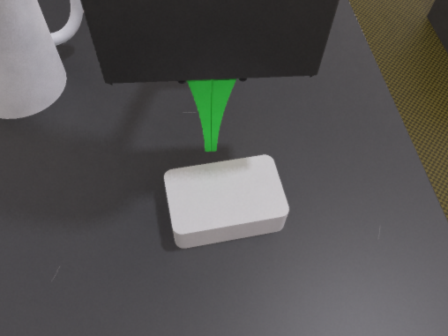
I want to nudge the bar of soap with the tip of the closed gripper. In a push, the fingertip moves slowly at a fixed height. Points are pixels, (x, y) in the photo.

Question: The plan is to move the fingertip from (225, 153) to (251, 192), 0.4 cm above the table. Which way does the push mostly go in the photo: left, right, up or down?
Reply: down

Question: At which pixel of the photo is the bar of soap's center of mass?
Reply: (225, 200)

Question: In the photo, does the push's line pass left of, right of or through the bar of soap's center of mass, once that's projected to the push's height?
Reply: Right of it

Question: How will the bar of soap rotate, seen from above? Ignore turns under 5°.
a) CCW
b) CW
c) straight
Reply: b
